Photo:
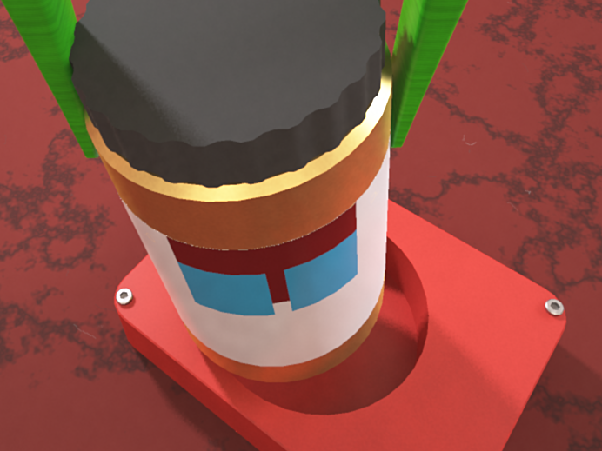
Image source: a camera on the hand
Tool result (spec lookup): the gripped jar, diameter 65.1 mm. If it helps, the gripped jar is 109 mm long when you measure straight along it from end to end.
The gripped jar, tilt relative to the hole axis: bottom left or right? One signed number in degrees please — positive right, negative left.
7
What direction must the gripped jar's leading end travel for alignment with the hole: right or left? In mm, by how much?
right, 12 mm
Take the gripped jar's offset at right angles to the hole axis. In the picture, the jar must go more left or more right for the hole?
More right
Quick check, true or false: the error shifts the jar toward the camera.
False
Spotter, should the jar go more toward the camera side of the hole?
Yes
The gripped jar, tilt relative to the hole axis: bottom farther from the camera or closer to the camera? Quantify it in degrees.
farther, 2 degrees
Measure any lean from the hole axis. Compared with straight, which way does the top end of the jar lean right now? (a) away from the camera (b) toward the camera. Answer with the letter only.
b
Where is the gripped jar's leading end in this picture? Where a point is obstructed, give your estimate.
(279,282)
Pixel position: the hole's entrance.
(315,301)
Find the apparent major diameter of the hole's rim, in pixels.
225 px
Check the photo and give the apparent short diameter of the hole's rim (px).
202 px
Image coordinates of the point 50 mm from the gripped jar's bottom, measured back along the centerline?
(260,193)
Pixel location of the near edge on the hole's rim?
(308,413)
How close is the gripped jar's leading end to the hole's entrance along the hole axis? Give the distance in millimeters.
7 mm
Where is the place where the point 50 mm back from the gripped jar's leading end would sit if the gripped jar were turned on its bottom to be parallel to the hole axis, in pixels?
(283,190)
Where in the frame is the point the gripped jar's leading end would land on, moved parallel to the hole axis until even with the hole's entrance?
(279,293)
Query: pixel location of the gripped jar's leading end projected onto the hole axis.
(317,290)
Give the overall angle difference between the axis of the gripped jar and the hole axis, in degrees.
7 degrees
